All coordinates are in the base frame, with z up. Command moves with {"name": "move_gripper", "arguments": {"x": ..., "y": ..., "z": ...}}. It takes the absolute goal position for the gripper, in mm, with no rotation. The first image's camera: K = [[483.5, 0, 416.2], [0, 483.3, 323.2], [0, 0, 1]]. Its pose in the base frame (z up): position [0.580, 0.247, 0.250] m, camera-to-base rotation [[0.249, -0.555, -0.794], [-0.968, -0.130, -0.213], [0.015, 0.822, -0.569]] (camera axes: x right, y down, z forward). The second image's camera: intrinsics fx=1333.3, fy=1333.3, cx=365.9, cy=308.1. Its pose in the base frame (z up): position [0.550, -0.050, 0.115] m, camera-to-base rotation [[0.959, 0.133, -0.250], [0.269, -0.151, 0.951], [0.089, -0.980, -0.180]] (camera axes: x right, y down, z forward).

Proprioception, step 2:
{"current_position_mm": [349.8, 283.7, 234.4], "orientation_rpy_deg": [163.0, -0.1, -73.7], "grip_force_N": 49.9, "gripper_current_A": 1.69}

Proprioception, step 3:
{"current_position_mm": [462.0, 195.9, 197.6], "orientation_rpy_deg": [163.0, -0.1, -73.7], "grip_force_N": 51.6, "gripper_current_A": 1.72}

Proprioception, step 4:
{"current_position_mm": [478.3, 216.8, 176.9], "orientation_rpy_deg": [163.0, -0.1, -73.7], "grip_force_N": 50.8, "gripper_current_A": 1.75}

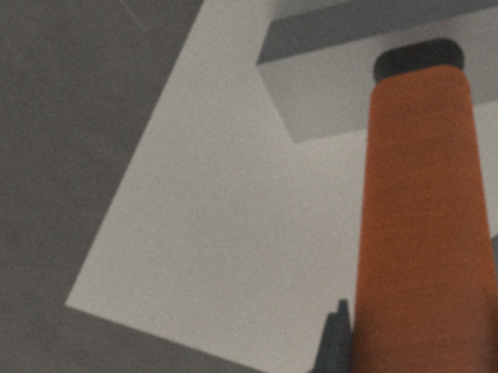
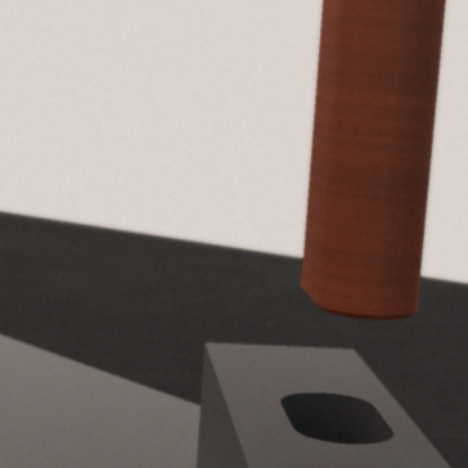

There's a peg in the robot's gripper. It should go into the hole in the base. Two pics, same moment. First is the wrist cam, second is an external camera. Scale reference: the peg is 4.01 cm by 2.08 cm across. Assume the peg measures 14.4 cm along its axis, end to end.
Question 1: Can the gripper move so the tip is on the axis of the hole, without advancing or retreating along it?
{"name": "move_gripper", "arguments": {"x": 476.0, "y": 216.2, "z": 176.9}}
